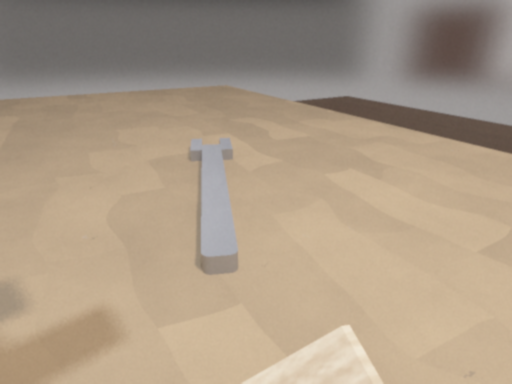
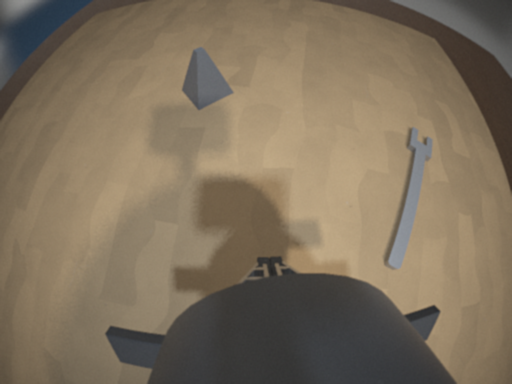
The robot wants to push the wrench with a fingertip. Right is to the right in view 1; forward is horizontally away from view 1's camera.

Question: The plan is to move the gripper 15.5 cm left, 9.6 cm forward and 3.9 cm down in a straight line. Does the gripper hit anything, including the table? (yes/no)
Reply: no
